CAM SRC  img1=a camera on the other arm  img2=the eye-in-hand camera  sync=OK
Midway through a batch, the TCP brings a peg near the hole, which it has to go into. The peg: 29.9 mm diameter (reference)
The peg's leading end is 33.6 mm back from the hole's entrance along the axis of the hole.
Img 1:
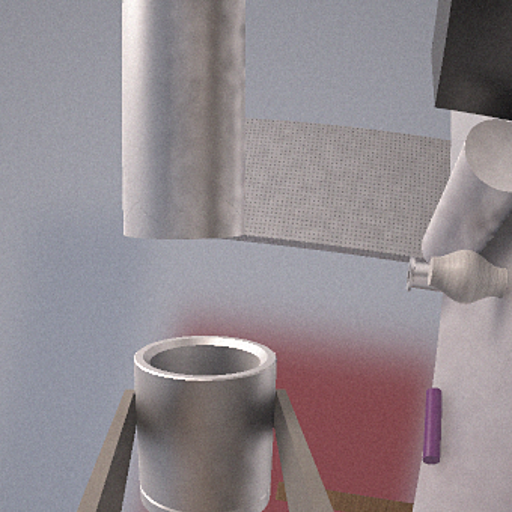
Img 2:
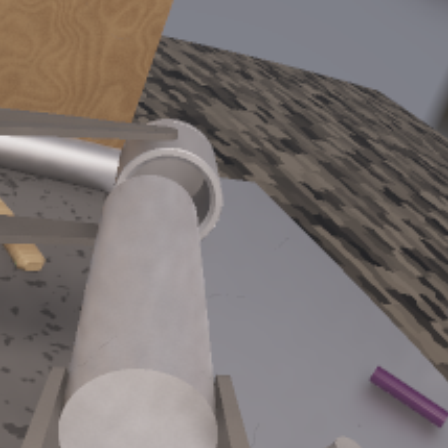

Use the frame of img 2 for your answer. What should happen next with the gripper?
Shift the peg 6.0 mm right and 5.4 mm away from the camera. Then guide it straight in.
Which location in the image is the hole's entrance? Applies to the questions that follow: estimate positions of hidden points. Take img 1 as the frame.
(205, 354)
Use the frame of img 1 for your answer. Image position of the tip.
(184, 232)
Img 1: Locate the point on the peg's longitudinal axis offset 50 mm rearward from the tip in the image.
(183, 34)
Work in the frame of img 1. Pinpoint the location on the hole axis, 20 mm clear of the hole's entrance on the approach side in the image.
(205, 282)
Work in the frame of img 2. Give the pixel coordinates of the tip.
(149, 220)
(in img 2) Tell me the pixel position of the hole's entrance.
(167, 201)
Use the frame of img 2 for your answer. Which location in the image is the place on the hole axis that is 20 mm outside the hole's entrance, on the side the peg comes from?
(167, 221)
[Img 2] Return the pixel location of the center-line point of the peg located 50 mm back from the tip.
(145, 290)
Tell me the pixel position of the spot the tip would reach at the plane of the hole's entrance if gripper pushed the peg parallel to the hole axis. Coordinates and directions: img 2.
(150, 186)
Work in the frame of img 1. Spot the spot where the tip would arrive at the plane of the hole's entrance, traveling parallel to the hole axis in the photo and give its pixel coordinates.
(185, 361)
